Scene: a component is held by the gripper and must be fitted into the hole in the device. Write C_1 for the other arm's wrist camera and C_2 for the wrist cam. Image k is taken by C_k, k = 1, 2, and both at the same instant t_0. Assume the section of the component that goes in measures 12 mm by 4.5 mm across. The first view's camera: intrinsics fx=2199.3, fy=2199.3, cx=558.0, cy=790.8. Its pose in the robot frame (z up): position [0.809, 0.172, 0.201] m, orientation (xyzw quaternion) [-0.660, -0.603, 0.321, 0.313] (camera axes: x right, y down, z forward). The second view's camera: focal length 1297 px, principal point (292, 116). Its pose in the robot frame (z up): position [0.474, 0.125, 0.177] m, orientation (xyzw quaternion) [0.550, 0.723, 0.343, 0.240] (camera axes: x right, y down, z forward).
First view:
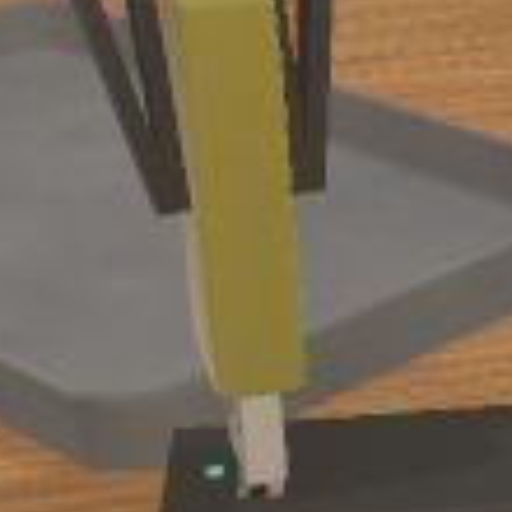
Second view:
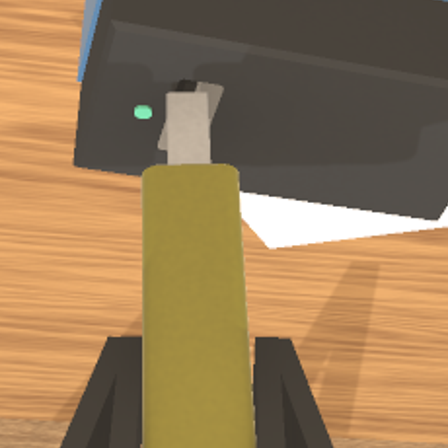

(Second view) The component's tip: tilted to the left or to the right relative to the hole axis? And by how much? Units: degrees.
left, 3°

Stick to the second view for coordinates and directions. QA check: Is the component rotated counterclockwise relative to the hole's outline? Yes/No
Yes

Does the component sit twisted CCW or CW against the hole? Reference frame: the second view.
It sits twisted 13° CCW.
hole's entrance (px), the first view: (262, 470)
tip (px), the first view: (258, 461)
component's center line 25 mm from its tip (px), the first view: (239, 251)
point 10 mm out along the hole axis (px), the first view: (251, 390)
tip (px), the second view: (186, 126)
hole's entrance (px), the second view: (189, 118)
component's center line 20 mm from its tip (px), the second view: (191, 274)
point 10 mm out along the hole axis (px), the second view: (187, 188)
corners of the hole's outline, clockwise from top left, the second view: (179, 78), (224, 86), (198, 155), (156, 148)
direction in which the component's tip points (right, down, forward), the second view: [-0.08, -0.76, 0.65]
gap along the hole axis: 1.2 mm
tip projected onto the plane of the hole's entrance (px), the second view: (187, 118)
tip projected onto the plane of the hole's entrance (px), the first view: (260, 470)
